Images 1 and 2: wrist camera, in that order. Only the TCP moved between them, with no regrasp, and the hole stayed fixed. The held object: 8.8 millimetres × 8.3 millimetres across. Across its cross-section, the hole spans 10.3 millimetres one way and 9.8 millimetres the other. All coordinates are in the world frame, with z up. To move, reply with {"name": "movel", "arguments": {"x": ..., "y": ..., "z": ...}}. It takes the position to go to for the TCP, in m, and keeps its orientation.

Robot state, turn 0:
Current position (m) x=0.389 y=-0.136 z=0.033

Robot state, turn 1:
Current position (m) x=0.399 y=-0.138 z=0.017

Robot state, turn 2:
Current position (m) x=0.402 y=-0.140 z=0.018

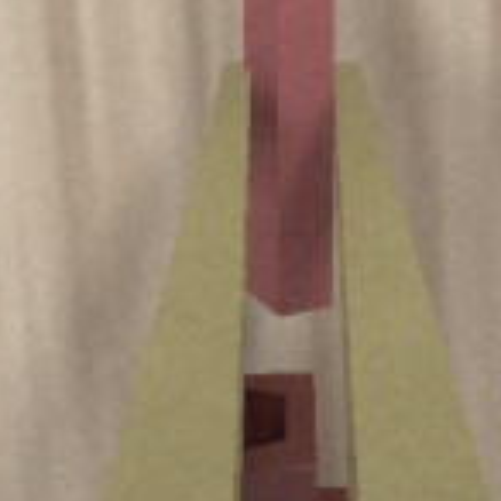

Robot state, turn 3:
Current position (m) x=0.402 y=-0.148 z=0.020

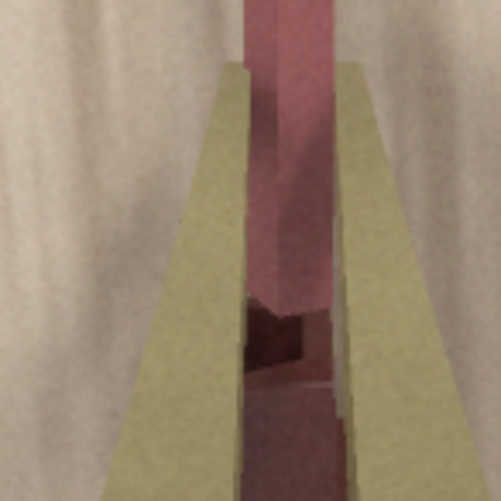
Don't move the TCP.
{"name": "movel", "arguments": {"x": 0.402, "y": -0.148, "z": 0.020}}
